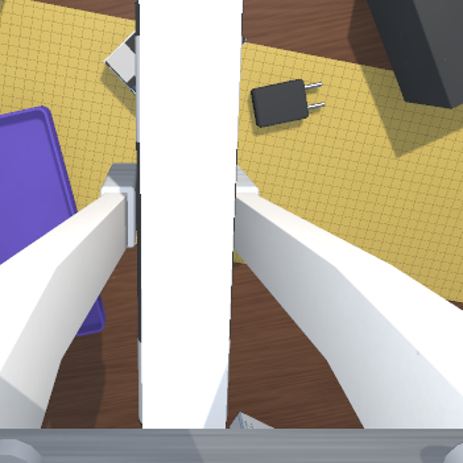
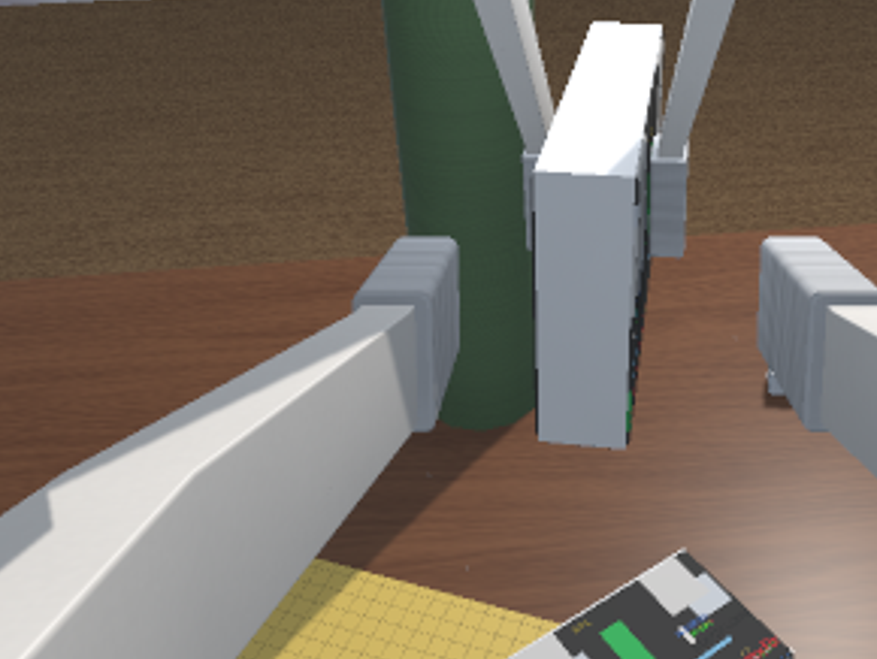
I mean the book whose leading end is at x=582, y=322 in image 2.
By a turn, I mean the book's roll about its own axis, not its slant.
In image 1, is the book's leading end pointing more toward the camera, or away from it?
Away
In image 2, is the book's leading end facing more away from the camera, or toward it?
Toward
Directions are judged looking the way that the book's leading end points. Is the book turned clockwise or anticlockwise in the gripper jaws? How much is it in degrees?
Anticlockwise, 1.6°
